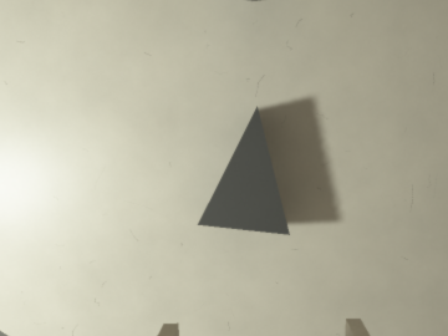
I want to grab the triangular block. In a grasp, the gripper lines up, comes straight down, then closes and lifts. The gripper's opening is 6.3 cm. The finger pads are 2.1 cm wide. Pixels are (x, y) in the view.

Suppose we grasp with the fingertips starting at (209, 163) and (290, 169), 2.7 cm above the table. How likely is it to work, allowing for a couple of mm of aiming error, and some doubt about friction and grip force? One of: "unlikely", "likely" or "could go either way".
likely
